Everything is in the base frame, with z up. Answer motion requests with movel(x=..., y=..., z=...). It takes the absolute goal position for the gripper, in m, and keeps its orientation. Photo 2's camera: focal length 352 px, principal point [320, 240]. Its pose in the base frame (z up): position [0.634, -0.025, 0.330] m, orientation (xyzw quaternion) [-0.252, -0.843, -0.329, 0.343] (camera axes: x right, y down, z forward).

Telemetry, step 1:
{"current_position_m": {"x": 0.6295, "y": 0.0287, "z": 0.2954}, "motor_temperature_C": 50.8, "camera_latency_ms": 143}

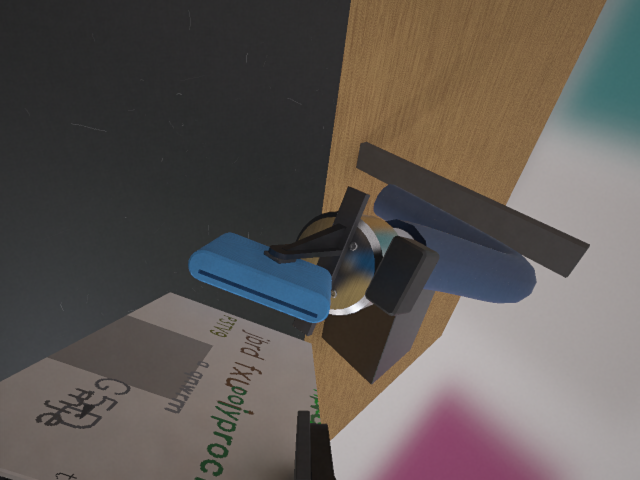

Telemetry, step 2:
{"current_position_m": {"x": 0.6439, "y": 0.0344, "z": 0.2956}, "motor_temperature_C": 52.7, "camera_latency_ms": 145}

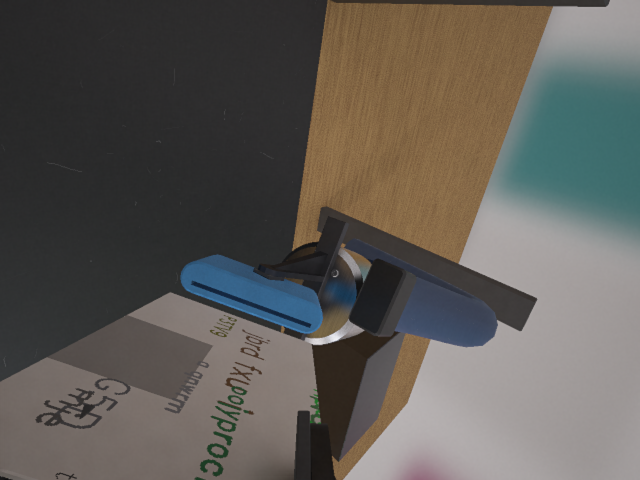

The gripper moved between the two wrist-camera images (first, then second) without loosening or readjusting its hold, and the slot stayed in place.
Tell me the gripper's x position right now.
0.6439
